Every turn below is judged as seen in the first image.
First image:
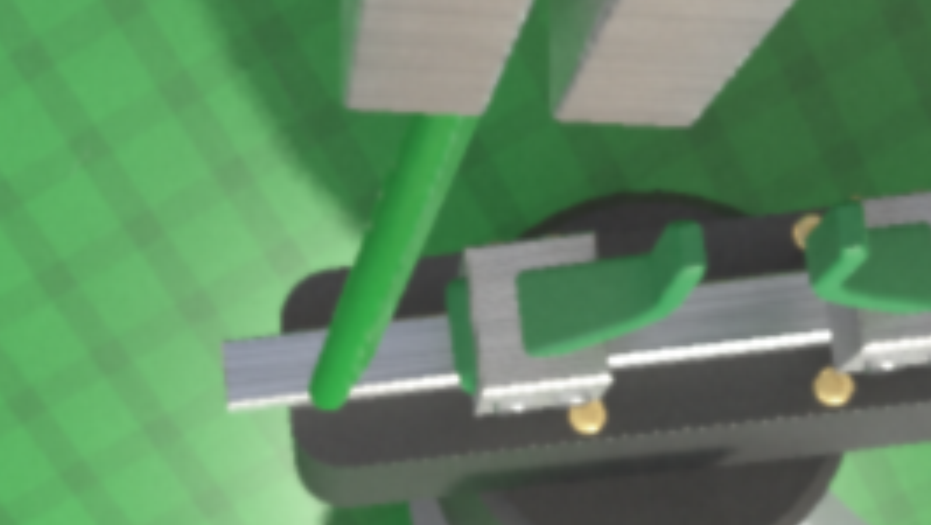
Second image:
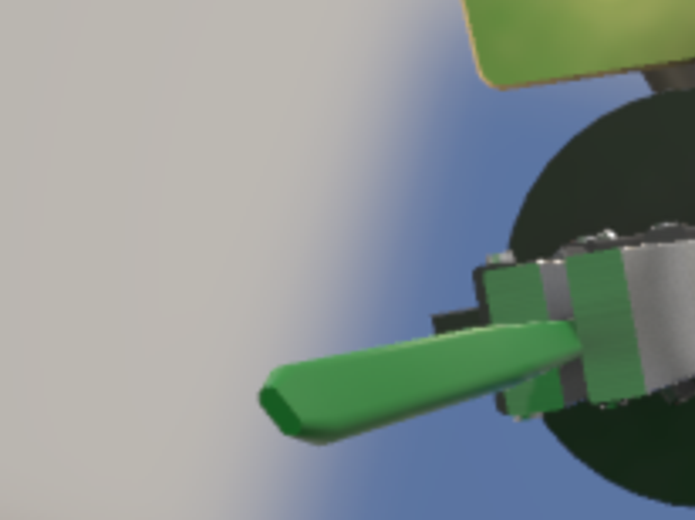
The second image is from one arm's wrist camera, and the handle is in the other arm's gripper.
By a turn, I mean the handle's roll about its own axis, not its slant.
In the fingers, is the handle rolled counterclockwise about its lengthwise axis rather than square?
no
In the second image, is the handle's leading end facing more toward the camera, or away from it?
toward
